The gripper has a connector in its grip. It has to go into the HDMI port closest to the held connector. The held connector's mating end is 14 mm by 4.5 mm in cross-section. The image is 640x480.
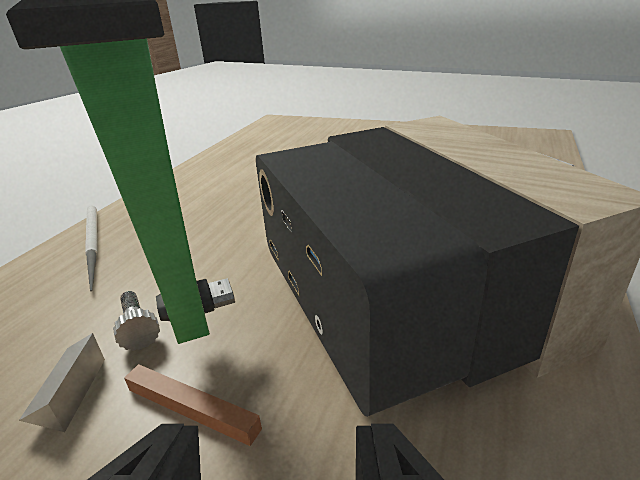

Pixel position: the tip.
(231,288)

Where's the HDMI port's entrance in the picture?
(293,281)

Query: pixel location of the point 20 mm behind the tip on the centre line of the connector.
(184,301)

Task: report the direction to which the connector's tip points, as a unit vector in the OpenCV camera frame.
[0.92, -0.24, 0.30]

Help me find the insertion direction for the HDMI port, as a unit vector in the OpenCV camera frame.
[0.92, -0.24, 0.30]

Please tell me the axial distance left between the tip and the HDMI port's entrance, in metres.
0.0293

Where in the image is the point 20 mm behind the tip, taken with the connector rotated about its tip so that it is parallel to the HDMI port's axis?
(184,301)

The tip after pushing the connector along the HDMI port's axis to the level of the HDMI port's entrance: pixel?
(294,271)

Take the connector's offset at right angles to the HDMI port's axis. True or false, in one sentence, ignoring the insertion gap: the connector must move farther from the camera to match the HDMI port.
True, it must move farther from the camera.

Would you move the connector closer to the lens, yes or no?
No

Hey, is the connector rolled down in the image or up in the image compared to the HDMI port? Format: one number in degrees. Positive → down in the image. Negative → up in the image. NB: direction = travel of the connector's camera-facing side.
5.3

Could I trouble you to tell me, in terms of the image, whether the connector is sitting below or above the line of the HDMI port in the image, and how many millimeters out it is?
Above, 4.6 mm

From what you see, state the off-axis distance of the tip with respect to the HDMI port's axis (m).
0.0097
